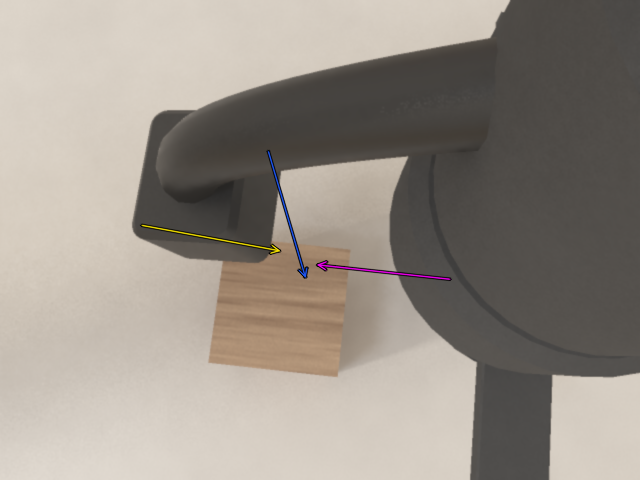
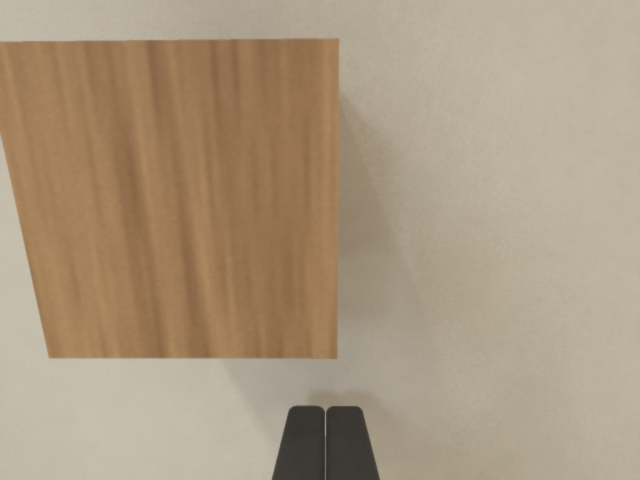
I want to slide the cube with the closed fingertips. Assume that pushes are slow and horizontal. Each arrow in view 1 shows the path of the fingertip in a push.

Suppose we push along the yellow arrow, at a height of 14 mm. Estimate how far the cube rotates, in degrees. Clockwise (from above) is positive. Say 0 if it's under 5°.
29
